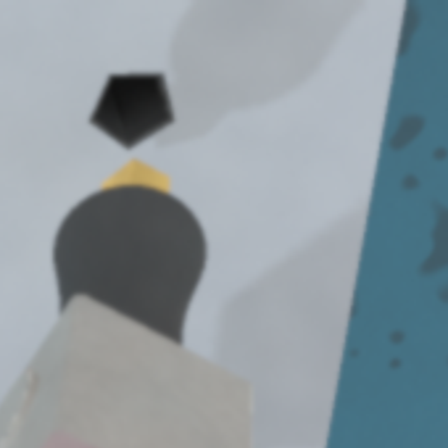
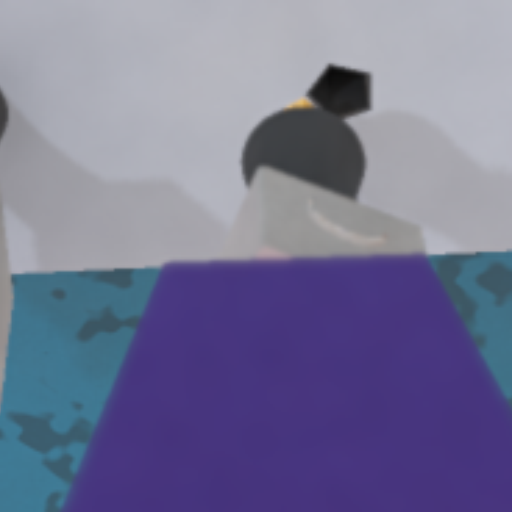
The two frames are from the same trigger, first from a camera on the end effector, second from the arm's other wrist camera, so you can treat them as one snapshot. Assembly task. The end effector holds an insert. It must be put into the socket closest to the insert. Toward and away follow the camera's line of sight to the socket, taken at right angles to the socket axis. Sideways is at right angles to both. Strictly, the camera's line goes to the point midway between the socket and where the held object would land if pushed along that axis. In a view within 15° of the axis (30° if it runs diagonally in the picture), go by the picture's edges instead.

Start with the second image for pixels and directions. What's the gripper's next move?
Swing the insert's tail end 11.3 deg away from the camera, pivoting on its leading end. Roll it 25.2 deg counterclockwise, as seen from its tail end. Move the insert 3.1 mm right. Then slide it straight in.
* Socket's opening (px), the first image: [133, 108]
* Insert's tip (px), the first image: [137, 188]
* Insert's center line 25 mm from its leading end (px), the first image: [109, 421]
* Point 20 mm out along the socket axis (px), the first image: [189, 276]
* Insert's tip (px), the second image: [300, 123]
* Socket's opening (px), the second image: [341, 93]
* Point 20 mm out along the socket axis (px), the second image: [358, 250]
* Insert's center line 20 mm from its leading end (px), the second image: [308, 234]
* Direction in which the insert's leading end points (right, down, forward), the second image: [0.04, -0.32, 0.95]
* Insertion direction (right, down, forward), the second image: [0.02, -0.50, 0.87]
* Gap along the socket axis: 4.0 mm
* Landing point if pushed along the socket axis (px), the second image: [298, 94]
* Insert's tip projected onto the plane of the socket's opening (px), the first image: [127, 157]

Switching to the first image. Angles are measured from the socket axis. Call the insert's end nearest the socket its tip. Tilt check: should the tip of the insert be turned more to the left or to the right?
left

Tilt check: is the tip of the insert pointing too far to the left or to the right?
right

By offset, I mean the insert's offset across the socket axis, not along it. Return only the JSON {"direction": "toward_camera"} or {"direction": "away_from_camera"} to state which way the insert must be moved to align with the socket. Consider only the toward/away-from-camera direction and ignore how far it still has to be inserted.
{"direction": "toward_camera"}
